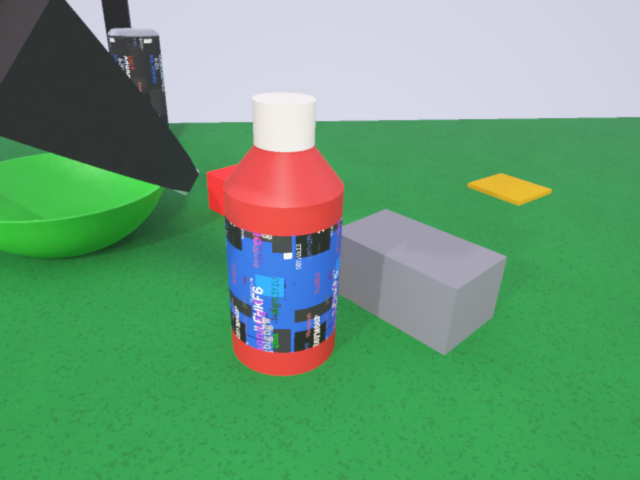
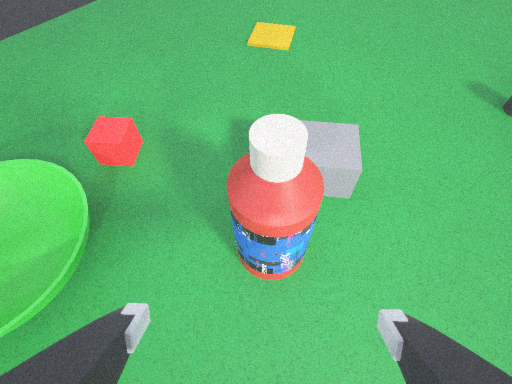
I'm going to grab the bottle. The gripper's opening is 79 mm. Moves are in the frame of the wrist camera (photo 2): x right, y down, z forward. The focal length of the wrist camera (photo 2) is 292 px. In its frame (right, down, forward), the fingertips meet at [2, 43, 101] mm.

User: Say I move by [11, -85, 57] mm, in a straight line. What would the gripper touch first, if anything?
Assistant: Nothing
